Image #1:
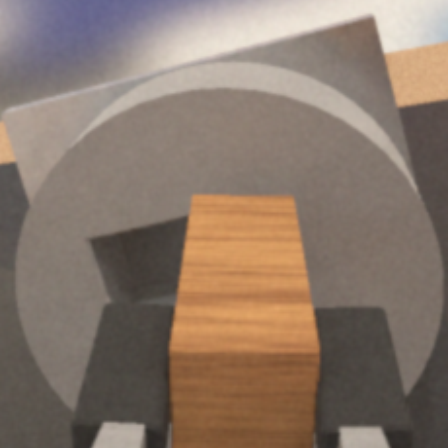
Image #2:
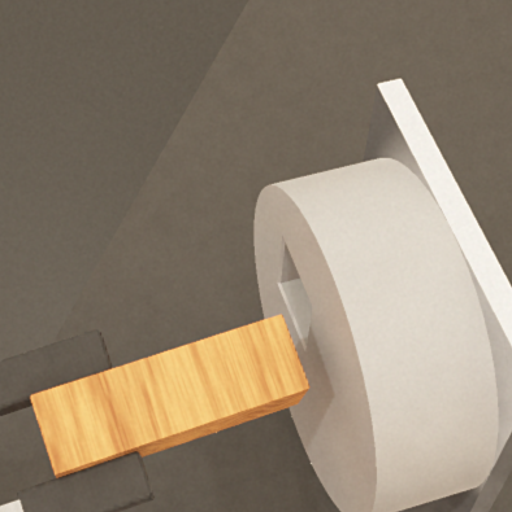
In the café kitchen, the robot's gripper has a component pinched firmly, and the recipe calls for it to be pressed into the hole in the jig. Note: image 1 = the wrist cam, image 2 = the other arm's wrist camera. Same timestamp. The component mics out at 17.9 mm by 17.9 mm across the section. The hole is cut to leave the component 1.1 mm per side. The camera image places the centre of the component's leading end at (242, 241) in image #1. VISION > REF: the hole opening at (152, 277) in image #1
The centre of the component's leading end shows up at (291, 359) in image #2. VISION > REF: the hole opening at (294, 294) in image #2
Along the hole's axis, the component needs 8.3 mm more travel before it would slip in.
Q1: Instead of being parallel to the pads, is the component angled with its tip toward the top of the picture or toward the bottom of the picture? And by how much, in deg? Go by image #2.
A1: Up, 1°
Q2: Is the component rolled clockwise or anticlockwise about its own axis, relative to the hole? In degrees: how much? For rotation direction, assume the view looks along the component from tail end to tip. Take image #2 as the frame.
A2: Clockwise, 16°
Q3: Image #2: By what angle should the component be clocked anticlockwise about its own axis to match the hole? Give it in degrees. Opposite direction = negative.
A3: 16
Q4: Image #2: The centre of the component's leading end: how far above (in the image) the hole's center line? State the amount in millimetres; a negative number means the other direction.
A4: -14.8
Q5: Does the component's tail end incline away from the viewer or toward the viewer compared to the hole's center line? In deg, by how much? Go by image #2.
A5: Away, 1°
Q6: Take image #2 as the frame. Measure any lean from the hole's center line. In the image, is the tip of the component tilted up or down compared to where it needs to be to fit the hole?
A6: up
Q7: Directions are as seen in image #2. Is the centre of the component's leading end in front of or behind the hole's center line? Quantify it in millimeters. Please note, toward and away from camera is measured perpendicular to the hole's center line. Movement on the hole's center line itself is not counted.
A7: In front, 14.9 mm
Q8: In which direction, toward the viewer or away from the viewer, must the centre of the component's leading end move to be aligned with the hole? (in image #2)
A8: Away
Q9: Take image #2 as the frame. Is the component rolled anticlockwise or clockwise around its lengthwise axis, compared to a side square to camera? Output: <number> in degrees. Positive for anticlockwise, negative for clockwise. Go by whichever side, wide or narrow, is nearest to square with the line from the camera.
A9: 10
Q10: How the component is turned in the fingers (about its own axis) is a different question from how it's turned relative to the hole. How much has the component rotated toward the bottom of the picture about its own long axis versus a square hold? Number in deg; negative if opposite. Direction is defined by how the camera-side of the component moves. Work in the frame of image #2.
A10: 0
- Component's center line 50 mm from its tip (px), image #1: (243, 380)
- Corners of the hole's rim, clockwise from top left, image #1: (88, 241), (187, 218), (216, 311), (119, 332)
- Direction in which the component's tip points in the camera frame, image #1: [0.00, -0.14, 0.99]
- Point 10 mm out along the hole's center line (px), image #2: (255, 304)
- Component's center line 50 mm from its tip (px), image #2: (81, 429)
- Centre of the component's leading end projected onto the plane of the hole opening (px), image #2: (324, 350)
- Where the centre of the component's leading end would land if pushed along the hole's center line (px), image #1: (244, 226)
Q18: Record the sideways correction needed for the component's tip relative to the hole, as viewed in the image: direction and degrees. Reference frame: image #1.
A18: Right, 3°
